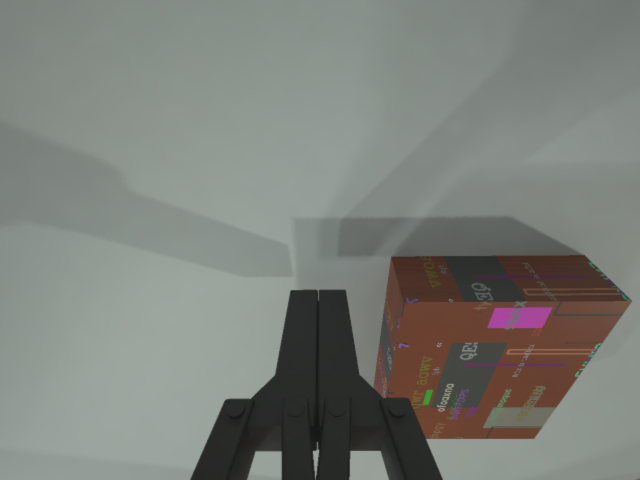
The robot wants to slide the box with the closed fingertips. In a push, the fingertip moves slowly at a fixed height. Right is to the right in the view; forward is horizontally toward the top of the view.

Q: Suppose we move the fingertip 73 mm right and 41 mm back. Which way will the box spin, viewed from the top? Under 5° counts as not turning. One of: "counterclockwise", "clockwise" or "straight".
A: straight

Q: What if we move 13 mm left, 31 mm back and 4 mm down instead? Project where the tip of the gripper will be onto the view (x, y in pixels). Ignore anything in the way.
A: [288, 347]
